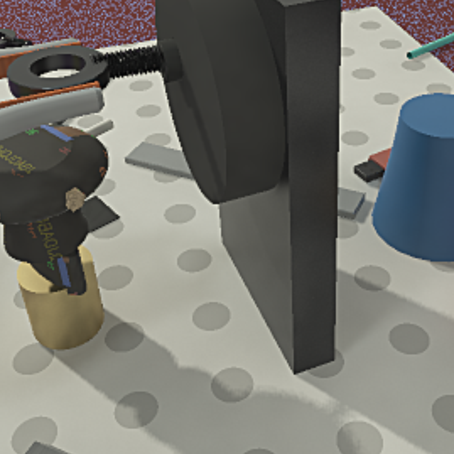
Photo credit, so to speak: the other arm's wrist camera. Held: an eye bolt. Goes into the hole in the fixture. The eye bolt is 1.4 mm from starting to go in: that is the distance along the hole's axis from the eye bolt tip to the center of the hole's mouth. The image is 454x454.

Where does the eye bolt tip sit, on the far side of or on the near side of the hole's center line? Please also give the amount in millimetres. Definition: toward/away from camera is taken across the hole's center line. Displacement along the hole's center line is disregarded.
Can't tell exactly from this view: somewhere between 9.0 mm to the near side and 5.0 mm to the far side. A closer look or another angle would help.
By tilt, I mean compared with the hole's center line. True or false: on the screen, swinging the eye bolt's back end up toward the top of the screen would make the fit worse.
True
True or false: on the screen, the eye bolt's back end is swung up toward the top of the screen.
True
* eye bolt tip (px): [158, 58]
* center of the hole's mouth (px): [161, 62]
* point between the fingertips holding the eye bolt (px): [91, 71]
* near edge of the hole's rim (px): [164, 61]
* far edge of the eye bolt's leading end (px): [156, 58]
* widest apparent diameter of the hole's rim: 30 px
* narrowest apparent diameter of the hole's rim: 5 px
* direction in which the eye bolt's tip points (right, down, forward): [0.94, -0.18, 0.30]
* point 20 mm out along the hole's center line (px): [105, 73]
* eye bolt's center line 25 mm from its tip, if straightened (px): [87, 72]
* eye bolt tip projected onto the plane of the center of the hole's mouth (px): [162, 57]
